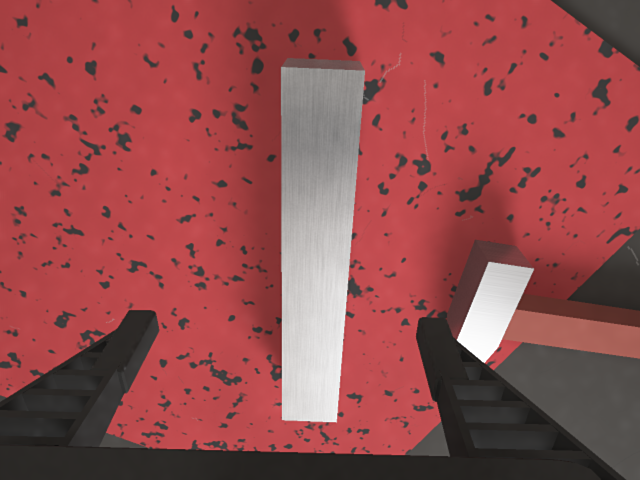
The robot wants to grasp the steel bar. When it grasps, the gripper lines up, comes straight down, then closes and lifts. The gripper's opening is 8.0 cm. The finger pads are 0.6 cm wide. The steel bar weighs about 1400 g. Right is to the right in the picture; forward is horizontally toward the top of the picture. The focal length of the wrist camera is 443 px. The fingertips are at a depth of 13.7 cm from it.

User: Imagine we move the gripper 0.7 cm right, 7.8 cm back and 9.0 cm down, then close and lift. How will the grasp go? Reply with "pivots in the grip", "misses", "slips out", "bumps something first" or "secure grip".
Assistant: pivots in the grip

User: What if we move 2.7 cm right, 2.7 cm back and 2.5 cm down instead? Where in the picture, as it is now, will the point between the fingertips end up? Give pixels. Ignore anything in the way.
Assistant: [365, 338]

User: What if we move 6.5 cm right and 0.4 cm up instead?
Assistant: [504, 335]

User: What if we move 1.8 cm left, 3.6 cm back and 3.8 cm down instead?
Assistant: [255, 333]

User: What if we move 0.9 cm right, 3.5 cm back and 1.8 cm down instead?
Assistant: [318, 368]

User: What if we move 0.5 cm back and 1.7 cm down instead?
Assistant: [291, 304]

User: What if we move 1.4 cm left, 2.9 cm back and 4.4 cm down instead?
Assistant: [266, 310]

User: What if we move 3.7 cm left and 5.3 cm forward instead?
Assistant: [135, 159]

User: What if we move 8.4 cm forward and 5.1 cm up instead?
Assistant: [227, 38]
